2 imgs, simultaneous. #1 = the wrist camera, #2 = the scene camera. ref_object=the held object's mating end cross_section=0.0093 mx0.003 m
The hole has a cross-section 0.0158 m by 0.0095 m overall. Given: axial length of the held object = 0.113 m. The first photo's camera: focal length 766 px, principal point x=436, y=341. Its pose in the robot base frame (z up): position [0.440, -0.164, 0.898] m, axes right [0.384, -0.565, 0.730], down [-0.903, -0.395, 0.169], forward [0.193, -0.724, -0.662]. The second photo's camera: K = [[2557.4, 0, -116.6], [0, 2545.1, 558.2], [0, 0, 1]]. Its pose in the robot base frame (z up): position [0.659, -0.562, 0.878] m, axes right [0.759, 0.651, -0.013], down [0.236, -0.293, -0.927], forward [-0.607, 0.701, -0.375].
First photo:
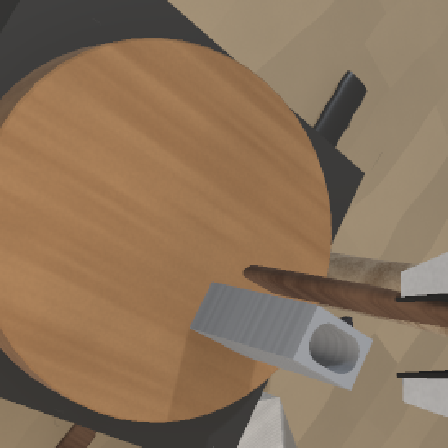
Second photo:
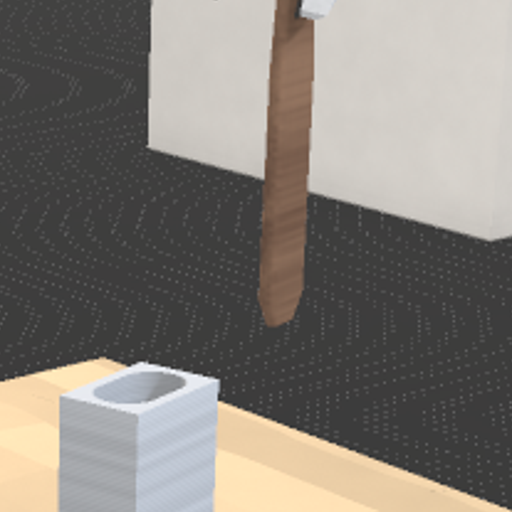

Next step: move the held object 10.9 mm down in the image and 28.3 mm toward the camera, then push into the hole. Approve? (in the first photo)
No. That move goes the wrong way. Move the held object 10.9 mm down in the image and 28.3 mm away from the camera. Then guide it straight in.
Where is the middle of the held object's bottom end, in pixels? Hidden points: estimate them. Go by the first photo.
x=253, y=277
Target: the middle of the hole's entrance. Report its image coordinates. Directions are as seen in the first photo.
x=334, y=349
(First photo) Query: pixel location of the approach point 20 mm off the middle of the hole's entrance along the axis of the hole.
x=395, y=365
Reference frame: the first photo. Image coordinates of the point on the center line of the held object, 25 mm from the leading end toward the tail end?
x=333, y=292
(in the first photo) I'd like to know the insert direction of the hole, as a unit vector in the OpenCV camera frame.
[-0.73, -0.17, 0.66]
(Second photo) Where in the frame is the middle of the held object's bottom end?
x=279, y=321
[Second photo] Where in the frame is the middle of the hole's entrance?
x=139, y=387
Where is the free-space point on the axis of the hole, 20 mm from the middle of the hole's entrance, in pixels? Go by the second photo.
x=143, y=249
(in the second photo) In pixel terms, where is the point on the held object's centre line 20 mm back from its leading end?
x=285, y=189
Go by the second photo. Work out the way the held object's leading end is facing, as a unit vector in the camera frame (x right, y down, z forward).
[0.01, 0.93, 0.37]
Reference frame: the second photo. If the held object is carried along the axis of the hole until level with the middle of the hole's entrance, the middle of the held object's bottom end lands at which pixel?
x=278, y=342
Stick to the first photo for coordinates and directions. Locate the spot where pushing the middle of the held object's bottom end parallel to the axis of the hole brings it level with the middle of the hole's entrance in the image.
x=244, y=275
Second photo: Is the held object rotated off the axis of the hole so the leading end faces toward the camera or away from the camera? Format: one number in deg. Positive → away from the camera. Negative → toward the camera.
0
